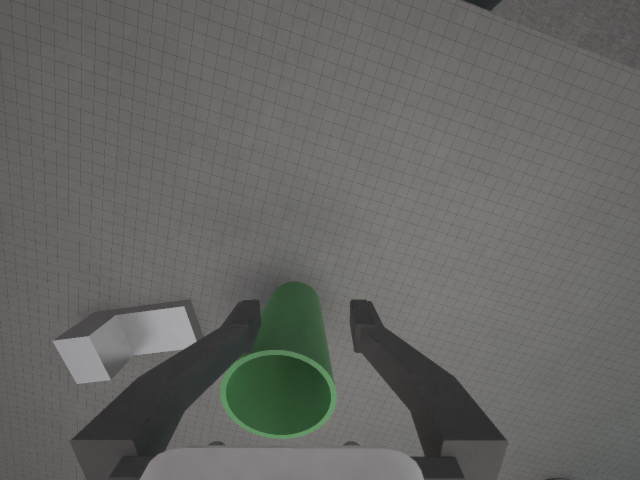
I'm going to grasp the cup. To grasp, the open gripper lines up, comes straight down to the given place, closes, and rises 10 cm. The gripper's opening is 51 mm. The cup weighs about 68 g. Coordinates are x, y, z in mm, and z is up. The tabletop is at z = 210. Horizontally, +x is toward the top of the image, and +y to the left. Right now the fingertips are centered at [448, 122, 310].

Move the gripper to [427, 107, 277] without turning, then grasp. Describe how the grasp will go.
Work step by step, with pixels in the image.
Open fingertips: [294, 311] and [365, 310]
Their height above the table: 67 mm
Way in: a finger hits the cup at [286, 350].
Answer: A finger hits the cup on the way in.

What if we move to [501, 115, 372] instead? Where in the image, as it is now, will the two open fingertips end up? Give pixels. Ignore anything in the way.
[221, 277] and [403, 277]

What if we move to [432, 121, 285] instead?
[271, 310] and [346, 310]

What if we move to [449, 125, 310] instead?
[255, 310] and [344, 310]

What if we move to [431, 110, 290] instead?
[286, 316] and [363, 316]

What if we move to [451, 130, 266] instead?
[262, 274] and [332, 273]

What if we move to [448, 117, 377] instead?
[229, 430] and [386, 431]

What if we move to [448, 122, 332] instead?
[250, 337] and [354, 337]
